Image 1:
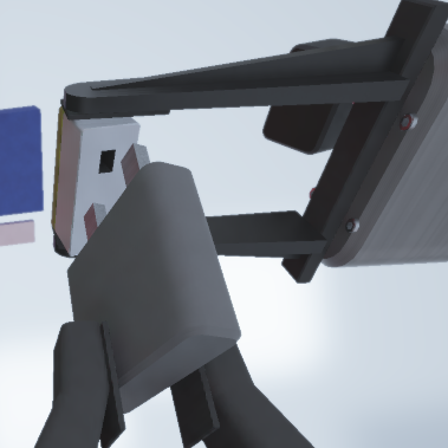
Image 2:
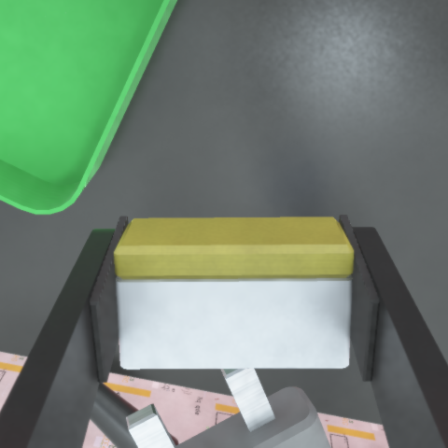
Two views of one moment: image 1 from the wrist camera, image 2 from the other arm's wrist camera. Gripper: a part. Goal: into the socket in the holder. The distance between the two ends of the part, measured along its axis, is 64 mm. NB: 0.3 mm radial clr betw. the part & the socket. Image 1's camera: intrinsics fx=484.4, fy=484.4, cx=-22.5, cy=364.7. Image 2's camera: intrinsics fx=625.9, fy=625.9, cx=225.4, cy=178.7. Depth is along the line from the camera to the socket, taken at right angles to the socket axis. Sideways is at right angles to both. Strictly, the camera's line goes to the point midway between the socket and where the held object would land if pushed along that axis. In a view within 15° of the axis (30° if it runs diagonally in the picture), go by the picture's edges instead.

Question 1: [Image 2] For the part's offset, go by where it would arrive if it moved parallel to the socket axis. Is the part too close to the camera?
No.
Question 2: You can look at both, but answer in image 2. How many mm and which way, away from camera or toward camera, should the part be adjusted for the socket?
3.2 mm toward the camera.
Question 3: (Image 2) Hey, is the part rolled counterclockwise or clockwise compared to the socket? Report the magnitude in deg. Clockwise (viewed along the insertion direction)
17° clockwise
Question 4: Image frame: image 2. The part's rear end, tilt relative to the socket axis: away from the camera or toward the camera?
Away
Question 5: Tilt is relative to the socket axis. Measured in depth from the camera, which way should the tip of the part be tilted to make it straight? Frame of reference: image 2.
Away from the camera
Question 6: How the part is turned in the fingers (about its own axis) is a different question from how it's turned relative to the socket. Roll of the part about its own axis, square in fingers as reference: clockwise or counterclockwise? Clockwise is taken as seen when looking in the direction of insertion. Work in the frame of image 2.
Clockwise
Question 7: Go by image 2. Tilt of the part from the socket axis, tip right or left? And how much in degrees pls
20° left
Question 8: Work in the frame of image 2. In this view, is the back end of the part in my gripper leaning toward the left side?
No
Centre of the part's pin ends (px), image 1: (112, 183)
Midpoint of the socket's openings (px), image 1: (102, 195)
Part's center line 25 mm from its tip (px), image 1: (126, 250)
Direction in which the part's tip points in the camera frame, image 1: [-0.03, -0.90, 0.45]
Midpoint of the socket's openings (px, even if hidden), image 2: (234, 344)
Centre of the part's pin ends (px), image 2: (188, 389)
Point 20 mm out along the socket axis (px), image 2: (235, 431)
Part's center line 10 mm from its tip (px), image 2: (205, 423)
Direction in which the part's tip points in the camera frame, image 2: [-0.34, -0.86, -0.38]
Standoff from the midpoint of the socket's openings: 11.9 mm
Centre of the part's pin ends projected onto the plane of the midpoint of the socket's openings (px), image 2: (187, 337)
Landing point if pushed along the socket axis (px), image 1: (97, 167)
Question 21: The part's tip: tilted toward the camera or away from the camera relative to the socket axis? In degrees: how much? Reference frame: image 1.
8° toward
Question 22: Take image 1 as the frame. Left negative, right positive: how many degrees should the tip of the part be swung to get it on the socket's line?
-20°
